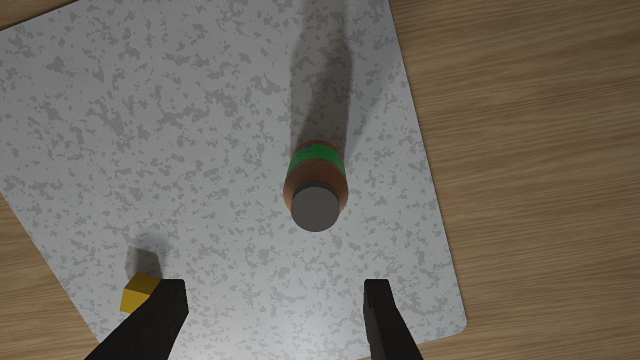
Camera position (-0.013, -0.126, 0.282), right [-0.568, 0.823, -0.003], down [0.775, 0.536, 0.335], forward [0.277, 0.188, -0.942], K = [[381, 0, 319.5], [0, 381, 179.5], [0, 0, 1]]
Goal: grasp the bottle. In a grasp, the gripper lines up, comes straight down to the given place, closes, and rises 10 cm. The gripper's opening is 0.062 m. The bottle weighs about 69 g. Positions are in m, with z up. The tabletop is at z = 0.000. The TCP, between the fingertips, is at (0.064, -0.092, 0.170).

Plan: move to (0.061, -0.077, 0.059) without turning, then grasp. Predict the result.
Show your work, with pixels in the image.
Open fingertips: (269, 194) and (367, 194)
Their height above the table: 0.059 m
Way in: clear.
The fingers overlap it by 0.026 m from their tips.
Width at the pads: 0.040 m
Once gripped, the pads press on it about 30° from head-on.
Weight: about 69 g
Center of mass: (316, 181), 0.001 m horizontally from the middle of where it's gripped
The pads can hold that.
Answer: It's held firmly, and lifts cleanly.

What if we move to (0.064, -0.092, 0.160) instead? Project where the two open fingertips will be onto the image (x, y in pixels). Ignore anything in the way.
(196, 279) and (360, 279)

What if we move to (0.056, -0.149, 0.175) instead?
(29, 198) and (233, 198)

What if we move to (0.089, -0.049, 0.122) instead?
(271, 311) and (392, 311)

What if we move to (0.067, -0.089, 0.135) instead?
(217, 255) and (357, 254)

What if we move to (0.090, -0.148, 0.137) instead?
(67, 226) and (213, 226)

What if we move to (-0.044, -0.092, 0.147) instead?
(365, 24) and (554, 24)

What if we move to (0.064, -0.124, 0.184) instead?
(78, 274) and (283, 274)

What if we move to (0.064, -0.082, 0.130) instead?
(236, 252) and (372, 252)
